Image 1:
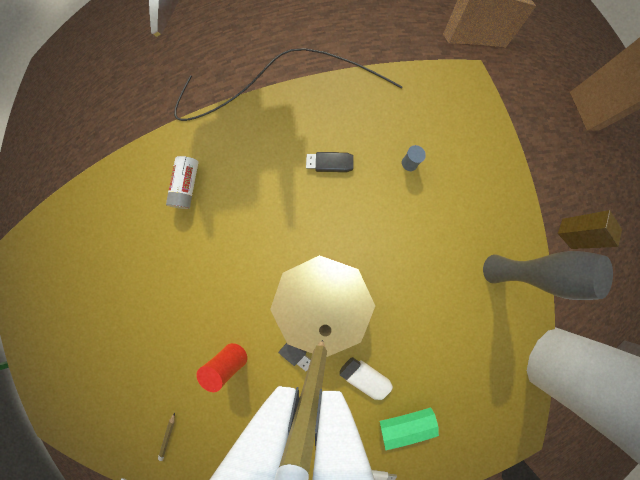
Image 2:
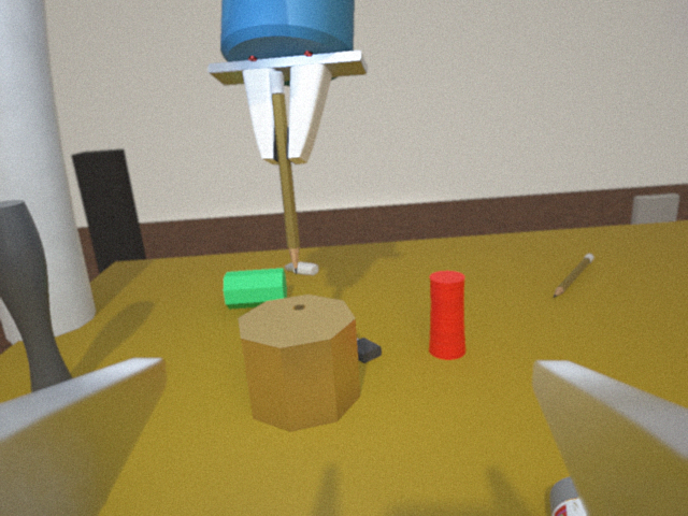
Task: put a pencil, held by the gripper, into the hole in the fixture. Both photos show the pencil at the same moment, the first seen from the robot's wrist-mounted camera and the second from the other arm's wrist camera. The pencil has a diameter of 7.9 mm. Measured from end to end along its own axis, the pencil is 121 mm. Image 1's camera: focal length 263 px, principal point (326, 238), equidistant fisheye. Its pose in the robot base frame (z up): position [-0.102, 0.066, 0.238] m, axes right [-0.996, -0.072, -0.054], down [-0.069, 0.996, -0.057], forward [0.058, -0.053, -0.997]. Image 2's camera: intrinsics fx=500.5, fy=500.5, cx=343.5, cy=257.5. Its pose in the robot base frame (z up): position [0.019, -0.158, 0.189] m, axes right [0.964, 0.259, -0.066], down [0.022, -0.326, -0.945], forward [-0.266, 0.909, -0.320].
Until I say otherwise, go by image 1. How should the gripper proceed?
It's lined up and straight, so slide it straight in.
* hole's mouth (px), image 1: (325, 330)
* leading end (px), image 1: (322, 340)
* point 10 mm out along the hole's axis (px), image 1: (324, 334)
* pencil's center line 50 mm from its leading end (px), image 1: (314, 376)
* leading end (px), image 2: (296, 274)
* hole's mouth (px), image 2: (299, 307)
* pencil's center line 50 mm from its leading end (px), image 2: (288, 196)
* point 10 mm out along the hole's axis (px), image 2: (297, 293)
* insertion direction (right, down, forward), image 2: [0.07, 0.95, 0.32]
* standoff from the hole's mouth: 23 mm
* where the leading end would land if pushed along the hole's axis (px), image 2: (299, 307)
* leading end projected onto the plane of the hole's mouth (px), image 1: (324, 330)
